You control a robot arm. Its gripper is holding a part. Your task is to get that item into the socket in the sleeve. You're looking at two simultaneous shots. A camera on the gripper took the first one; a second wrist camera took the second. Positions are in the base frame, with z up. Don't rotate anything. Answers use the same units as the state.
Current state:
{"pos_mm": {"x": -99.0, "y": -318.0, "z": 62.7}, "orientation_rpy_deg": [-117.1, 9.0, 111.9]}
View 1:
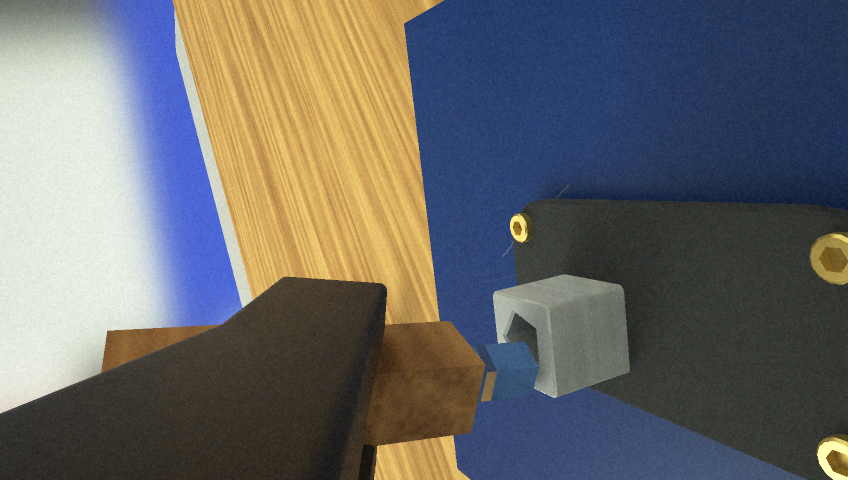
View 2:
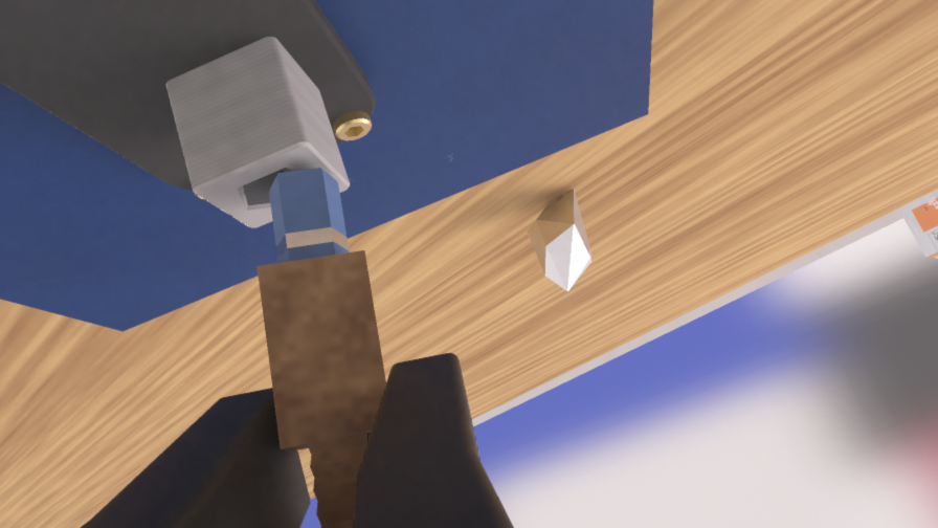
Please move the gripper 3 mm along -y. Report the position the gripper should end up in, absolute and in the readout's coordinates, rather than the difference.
{"x": -99.0, "y": -321.0, "z": 62.7}
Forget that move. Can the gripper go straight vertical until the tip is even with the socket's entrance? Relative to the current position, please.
{"x": 0.0, "y": 0.0, "z": -0.9}
